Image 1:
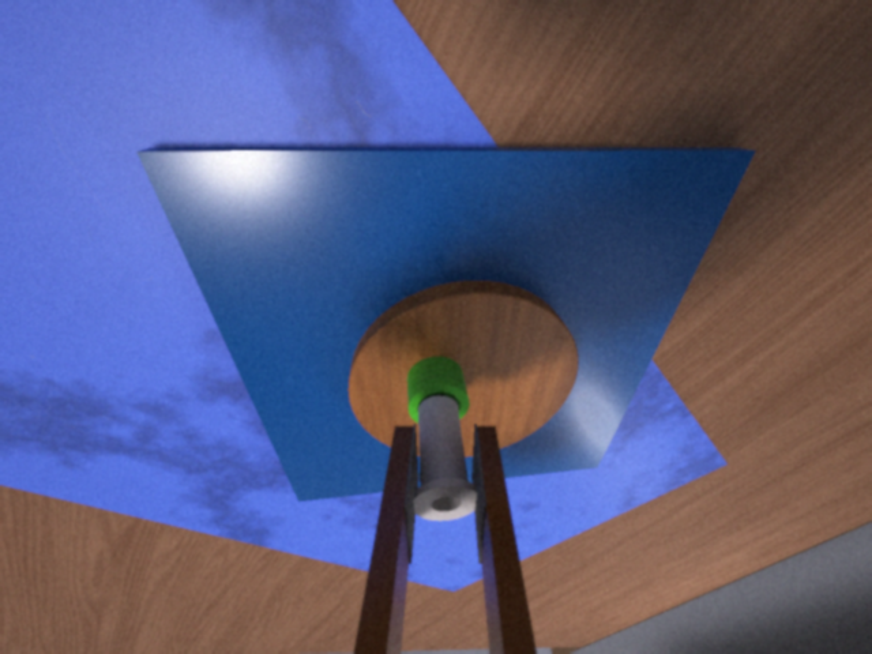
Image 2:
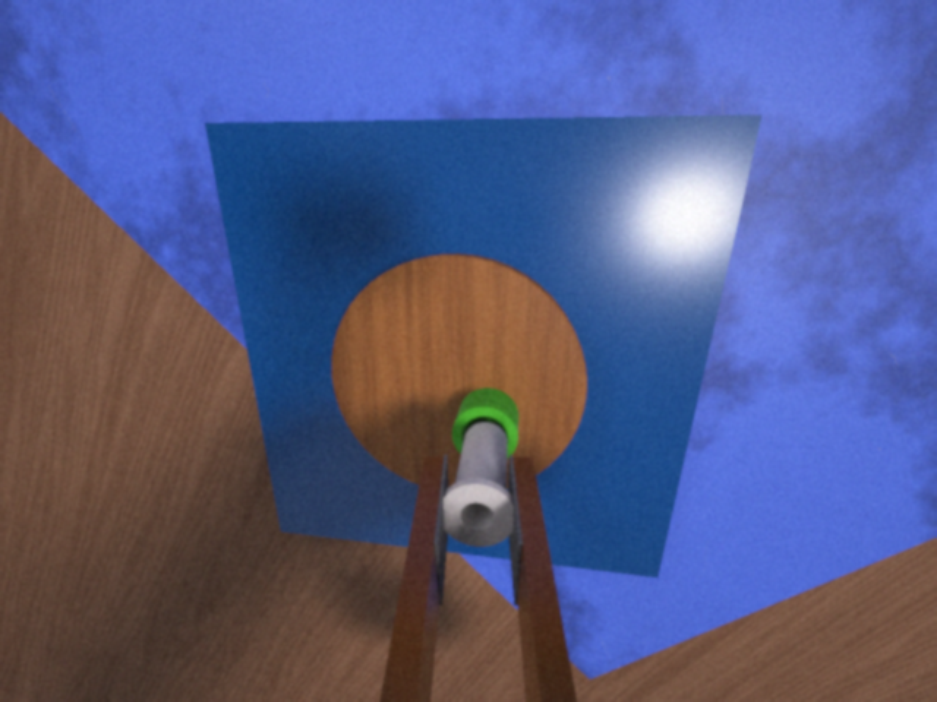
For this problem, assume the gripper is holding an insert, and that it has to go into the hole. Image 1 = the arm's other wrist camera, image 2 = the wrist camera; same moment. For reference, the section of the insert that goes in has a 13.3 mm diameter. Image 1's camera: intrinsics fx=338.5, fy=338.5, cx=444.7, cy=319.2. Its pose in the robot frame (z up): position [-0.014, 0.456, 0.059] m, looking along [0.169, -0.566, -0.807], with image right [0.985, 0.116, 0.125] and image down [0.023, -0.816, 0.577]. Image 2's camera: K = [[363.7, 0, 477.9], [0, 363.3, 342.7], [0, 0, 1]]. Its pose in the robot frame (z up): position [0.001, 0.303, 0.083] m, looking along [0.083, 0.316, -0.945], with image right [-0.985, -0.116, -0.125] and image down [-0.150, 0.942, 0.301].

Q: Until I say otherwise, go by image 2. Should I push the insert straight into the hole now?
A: Not yet. Swing the insert's back end 2 degrees left, pivoting on its tip. Shift the insert 1 mm left and 1 mm closer to the camera. Then push it straight in.
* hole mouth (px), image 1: [439, 407]
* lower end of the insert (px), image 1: [438, 409]
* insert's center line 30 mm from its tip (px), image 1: [445, 500]
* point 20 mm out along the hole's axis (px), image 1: [447, 461]
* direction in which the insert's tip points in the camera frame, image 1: [-0.08, -0.58, 0.81]
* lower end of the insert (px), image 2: [485, 441]
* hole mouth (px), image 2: [484, 436]
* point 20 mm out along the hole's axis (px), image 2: [476, 478]
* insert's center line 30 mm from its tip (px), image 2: [477, 513]
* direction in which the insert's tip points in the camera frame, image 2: [0.08, -0.30, 0.95]
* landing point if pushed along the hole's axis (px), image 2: [486, 438]
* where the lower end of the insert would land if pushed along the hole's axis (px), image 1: [437, 406]
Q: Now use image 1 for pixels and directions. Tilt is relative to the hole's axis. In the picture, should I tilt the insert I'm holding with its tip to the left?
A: Yes
